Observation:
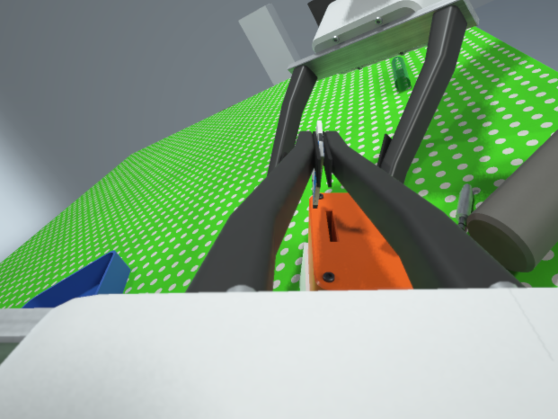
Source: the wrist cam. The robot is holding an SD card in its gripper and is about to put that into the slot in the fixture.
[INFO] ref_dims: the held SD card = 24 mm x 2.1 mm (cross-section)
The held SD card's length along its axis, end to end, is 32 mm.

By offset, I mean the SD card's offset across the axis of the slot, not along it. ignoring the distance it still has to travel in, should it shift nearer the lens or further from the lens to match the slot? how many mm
nearer the lens, 8.5 mm
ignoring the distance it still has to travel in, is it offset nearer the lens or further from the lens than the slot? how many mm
further from the lens, 8.5 mm
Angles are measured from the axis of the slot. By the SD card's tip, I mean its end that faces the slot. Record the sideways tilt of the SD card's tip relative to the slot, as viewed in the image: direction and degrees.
Left, 4°
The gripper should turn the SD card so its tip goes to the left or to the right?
So the tip goes to the right.
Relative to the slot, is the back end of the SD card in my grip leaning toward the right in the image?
Yes
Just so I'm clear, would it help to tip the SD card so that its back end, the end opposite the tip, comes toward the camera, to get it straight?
No
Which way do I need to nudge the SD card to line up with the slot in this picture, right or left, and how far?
Right, 8.6 mm
